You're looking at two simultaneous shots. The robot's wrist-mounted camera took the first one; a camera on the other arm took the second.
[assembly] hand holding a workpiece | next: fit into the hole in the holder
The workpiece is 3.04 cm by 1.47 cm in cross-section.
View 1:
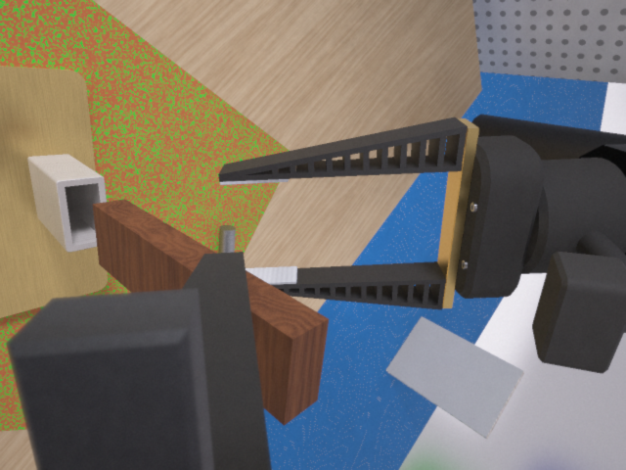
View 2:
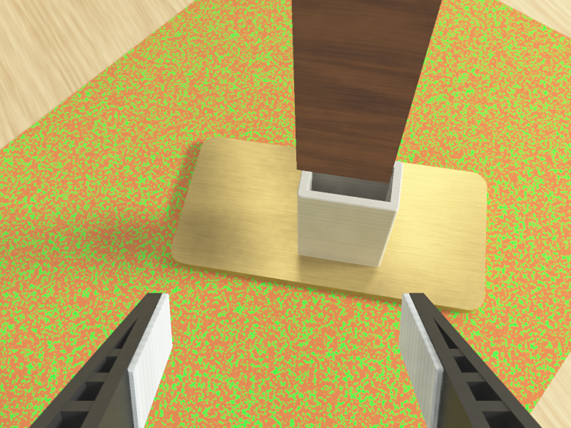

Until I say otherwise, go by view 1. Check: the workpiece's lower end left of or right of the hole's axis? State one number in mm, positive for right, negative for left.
4.4

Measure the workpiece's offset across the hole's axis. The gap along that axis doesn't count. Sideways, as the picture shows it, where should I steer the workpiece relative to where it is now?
Further left

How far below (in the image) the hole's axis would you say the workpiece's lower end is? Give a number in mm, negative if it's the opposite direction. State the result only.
3.5

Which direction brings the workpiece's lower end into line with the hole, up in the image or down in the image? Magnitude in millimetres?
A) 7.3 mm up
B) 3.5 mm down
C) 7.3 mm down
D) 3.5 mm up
D

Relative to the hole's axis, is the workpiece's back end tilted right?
Yes

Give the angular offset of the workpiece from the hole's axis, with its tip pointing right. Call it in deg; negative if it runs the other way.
-3

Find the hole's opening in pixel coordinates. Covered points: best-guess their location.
[85, 214]

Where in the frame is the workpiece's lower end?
[111, 231]

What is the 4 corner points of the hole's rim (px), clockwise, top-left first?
[64, 186], [98, 183], [104, 239], [72, 246]

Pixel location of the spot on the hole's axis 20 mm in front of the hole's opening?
[100, 227]

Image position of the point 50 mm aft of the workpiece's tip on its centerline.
[166, 271]

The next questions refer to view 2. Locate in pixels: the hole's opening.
[350, 178]

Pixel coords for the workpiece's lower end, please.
[345, 157]

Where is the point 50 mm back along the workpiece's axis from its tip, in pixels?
[358, 57]

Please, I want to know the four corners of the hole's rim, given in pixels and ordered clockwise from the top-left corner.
[313, 155], [394, 167], [390, 202], [306, 189]

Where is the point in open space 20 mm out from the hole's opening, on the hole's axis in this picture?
[355, 147]

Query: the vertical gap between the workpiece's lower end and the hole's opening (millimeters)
20.7 mm

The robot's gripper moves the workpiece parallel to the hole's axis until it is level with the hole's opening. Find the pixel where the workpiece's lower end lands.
[341, 188]

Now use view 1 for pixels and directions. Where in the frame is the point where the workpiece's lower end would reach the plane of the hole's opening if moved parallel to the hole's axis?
[96, 218]

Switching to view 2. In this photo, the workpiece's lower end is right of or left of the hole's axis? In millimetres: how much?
Left, 2.9 mm

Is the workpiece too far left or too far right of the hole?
left
